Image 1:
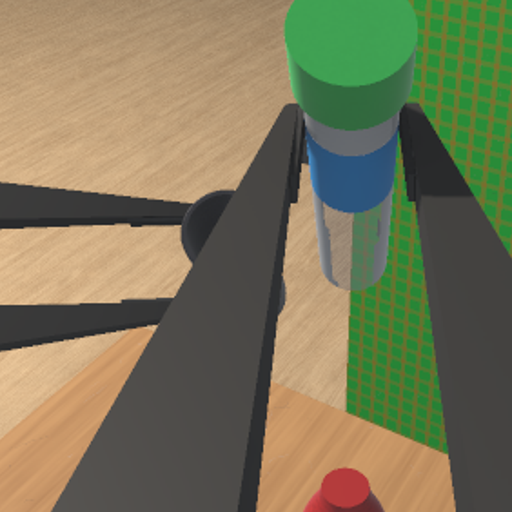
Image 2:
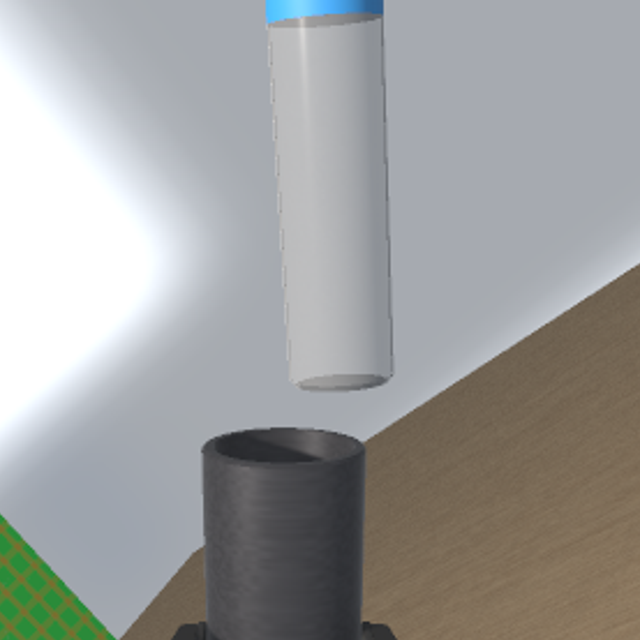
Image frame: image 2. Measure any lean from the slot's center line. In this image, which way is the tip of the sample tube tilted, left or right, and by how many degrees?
Right, 3.7 degrees
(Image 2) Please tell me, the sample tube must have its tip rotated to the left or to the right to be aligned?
To the left.
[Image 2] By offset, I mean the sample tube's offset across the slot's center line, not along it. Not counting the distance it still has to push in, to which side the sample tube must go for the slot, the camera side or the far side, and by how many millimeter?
To the camera side, 32.6 mm.
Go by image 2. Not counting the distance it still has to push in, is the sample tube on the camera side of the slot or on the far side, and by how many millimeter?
On the far side, 32.6 mm.
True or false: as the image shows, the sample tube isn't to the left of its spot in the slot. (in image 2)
True
